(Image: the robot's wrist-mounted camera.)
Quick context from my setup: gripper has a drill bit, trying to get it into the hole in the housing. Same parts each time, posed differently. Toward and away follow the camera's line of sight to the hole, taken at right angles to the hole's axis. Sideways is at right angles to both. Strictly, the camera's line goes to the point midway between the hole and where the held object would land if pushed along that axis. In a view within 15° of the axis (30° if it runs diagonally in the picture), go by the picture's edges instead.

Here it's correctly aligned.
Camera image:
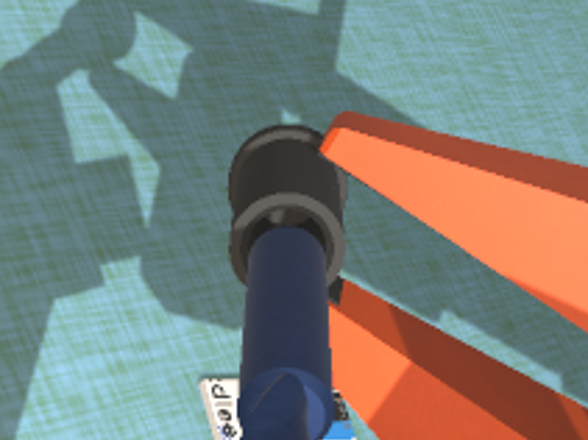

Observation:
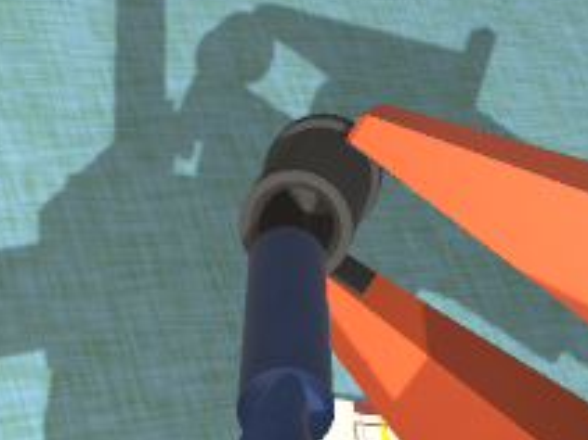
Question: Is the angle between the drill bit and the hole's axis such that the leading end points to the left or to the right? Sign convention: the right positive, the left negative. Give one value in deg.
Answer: -10
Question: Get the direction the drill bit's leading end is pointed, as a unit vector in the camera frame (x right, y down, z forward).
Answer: [0.03, -0.54, 0.84]

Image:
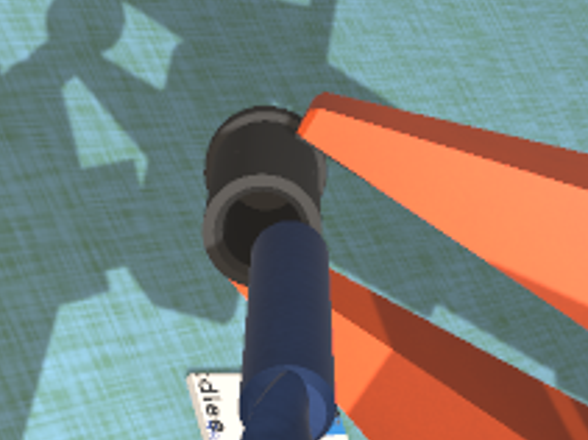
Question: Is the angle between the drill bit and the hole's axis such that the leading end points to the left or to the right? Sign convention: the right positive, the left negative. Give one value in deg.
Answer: 0
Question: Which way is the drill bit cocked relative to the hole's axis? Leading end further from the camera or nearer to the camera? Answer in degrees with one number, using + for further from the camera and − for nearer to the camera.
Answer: -1
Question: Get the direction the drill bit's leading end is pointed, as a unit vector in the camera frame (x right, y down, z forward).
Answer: [0.04, -0.55, 0.83]

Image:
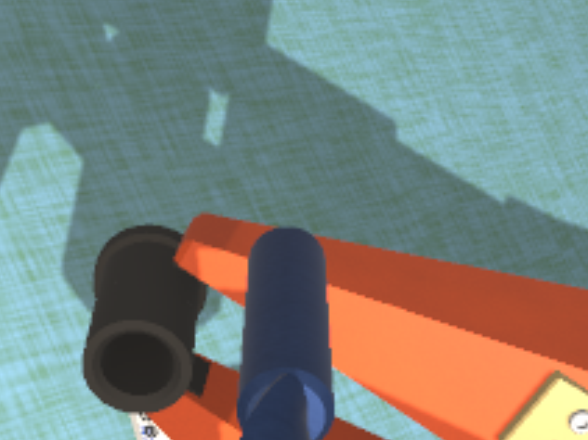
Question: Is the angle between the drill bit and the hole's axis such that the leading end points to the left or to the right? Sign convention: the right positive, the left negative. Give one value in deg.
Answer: 1
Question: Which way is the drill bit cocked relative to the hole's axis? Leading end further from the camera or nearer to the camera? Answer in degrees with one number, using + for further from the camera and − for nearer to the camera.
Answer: 5
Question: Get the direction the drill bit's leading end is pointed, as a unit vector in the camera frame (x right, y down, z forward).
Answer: [0.03, -0.54, 0.84]

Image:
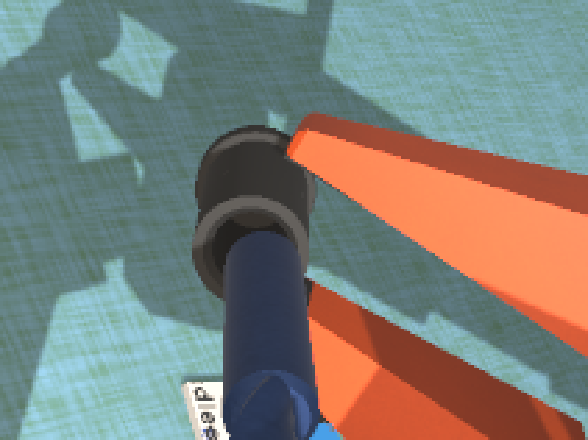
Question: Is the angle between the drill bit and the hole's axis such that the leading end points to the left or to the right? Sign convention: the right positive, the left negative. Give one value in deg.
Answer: -2
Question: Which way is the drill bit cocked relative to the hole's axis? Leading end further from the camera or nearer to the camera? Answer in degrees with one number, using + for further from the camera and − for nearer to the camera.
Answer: 1
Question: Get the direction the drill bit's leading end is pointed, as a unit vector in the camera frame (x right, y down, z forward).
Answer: [-0.01, -0.53, 0.85]

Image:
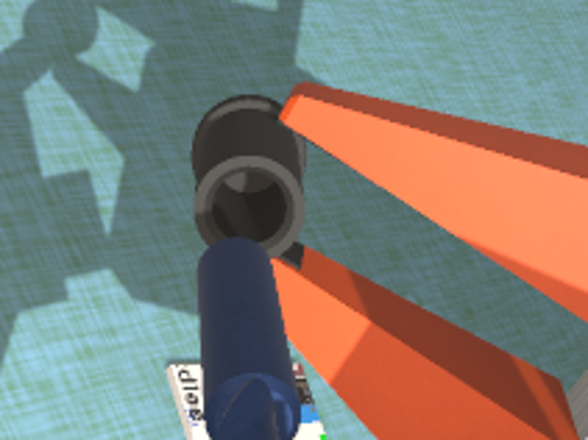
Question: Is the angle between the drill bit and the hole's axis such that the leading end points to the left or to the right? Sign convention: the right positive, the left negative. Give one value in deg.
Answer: -3
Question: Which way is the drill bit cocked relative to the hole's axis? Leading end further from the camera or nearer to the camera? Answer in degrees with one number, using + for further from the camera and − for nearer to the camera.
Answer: 1
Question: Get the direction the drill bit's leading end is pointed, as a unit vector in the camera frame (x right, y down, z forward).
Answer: [-0.05, -0.52, 0.85]

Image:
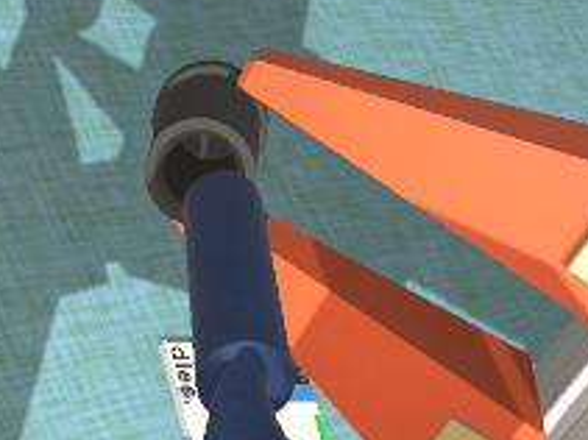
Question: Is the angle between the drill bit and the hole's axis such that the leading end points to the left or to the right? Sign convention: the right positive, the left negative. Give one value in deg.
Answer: -7
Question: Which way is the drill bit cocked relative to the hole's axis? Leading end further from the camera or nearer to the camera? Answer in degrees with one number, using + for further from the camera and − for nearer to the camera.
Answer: -5
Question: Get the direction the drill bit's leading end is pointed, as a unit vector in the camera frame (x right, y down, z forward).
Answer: [-0.07, -0.63, 0.77]

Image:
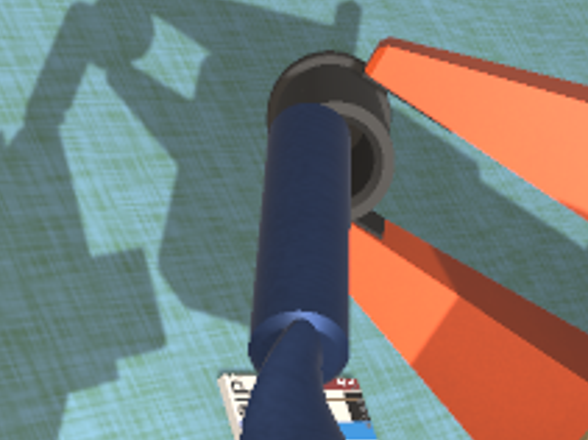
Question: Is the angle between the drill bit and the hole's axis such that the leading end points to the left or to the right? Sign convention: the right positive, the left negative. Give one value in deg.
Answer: 2
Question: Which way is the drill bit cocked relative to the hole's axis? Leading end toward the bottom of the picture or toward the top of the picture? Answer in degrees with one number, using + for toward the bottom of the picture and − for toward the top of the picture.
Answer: -16
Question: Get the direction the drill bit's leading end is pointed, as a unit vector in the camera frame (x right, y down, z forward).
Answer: [0.06, -0.73, 0.69]
